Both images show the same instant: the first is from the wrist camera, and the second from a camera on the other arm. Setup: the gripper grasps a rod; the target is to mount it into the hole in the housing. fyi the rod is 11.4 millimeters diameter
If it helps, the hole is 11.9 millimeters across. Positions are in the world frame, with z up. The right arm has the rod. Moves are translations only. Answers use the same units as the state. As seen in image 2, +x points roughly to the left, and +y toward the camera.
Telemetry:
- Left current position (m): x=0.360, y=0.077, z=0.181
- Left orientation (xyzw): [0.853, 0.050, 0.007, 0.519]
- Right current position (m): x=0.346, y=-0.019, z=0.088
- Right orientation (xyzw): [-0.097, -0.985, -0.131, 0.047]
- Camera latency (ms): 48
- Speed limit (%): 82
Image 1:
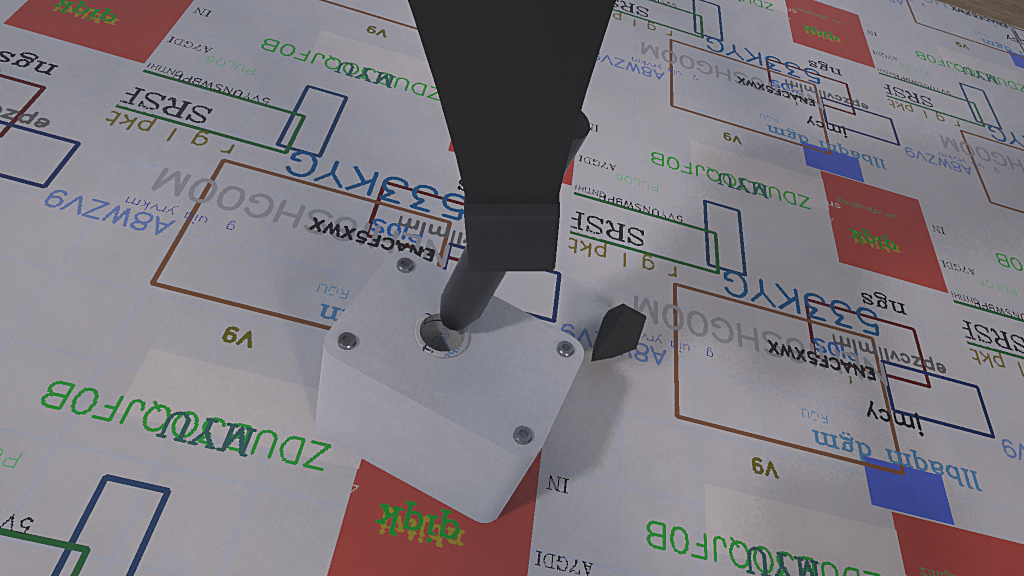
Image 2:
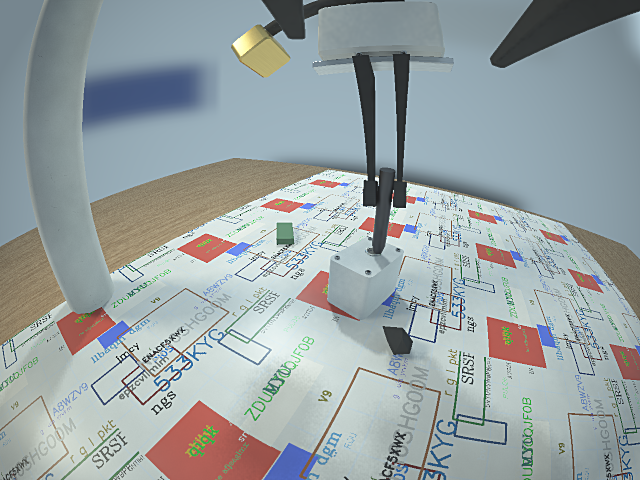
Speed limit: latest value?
82%

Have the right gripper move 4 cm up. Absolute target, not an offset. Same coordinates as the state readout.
x=0.346, y=-0.019, z=0.128
